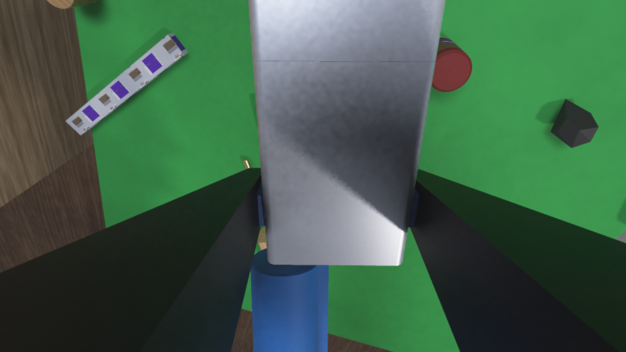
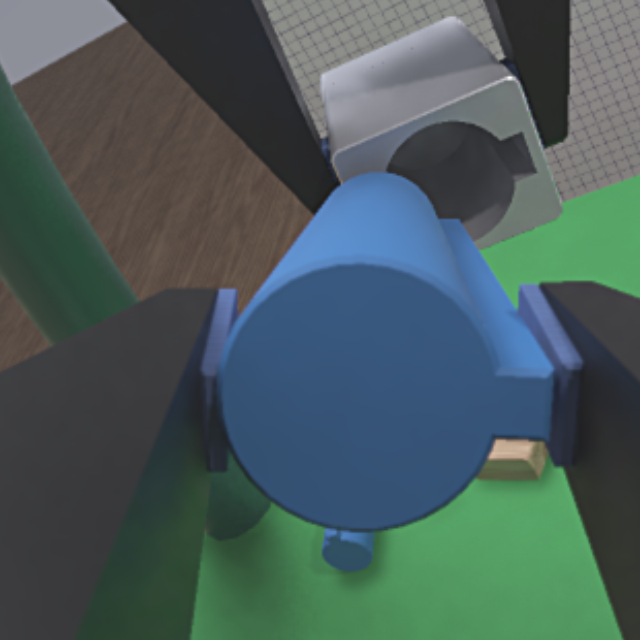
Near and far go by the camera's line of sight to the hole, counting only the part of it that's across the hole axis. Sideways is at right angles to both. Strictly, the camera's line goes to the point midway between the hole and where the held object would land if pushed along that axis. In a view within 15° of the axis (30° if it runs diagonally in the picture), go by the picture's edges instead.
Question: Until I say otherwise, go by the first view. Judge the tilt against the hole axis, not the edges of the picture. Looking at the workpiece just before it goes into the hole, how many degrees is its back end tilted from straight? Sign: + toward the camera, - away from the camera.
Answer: +15°
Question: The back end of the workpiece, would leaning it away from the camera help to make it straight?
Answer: Yes
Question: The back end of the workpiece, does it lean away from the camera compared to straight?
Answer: No
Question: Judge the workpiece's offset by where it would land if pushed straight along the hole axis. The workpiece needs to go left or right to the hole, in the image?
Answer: Right
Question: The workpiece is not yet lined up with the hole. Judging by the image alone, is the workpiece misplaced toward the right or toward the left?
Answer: Toward the left
